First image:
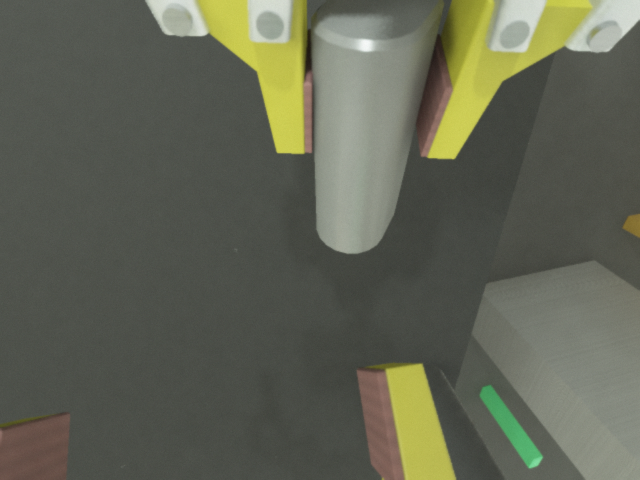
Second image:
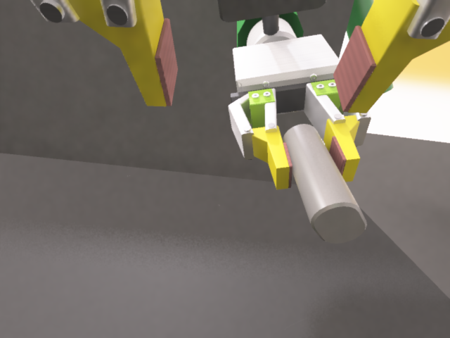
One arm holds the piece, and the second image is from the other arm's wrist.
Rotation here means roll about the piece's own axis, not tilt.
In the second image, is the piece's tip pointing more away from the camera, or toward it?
Toward

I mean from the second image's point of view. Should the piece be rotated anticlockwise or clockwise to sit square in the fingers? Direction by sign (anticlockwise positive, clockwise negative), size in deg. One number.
-26
